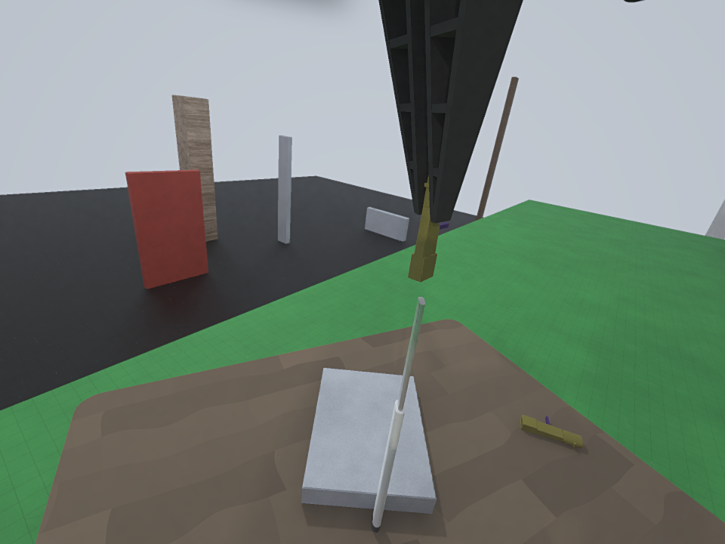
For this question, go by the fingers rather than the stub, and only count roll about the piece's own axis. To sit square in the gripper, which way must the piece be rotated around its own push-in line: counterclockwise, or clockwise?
It must be rotated clockwise, by 27 degrees.
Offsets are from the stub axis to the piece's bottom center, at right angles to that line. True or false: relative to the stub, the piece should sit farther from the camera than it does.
False
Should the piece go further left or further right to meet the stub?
right
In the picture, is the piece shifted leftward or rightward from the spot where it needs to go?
It's shifted leftward.
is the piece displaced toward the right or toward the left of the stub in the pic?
toward the left
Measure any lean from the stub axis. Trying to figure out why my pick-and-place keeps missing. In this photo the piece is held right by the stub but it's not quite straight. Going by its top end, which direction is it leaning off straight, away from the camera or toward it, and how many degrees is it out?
Away from the camera, 3°
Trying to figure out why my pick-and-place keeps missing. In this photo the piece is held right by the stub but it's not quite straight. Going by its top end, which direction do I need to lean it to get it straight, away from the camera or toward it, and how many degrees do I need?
Toward the camera, 3°
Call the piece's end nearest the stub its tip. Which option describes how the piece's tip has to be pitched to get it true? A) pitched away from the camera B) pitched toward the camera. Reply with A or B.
A
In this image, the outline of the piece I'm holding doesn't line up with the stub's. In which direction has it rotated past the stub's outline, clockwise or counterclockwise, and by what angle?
Clockwise, 36°.
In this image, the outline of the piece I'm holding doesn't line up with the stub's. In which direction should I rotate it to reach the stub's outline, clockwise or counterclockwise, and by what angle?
Counterclockwise, 36°.
